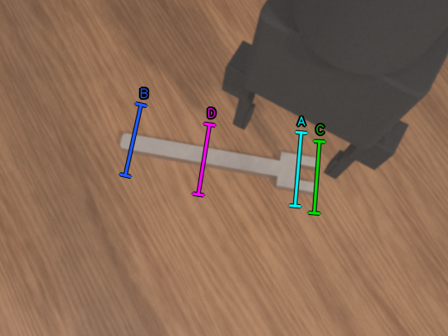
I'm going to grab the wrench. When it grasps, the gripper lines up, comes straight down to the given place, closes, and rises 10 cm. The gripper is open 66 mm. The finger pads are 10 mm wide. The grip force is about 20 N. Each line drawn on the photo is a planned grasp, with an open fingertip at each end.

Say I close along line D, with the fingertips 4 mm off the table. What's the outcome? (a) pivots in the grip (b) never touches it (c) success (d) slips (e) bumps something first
c
